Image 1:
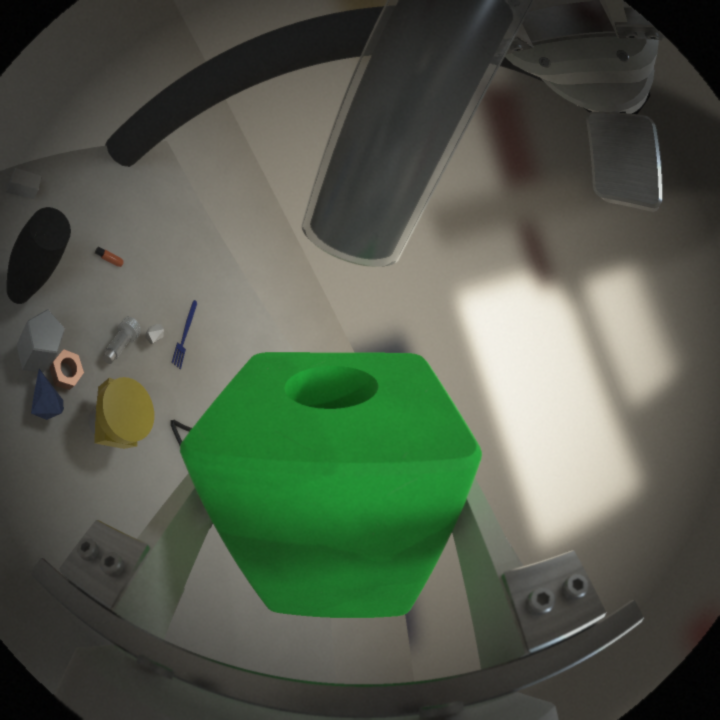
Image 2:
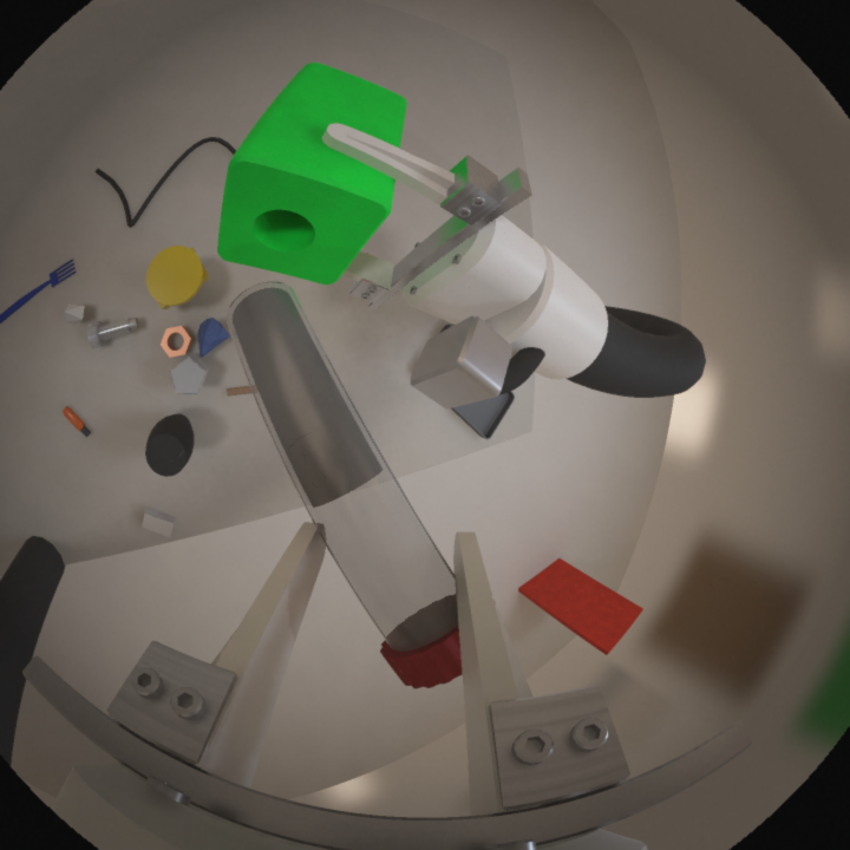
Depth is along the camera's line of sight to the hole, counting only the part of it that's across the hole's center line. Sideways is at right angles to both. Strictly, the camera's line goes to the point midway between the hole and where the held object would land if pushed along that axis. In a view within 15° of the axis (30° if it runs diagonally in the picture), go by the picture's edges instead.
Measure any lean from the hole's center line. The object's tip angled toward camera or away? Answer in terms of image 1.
away

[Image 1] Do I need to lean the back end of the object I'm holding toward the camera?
No.

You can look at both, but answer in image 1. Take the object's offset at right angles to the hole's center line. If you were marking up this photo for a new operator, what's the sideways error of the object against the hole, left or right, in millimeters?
Right, 5 mm

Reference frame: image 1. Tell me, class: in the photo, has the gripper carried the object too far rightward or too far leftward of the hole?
It has carried it too far rightward.

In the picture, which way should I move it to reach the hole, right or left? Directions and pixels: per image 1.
left

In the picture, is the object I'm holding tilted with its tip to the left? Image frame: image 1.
Yes

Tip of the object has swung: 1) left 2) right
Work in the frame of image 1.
1
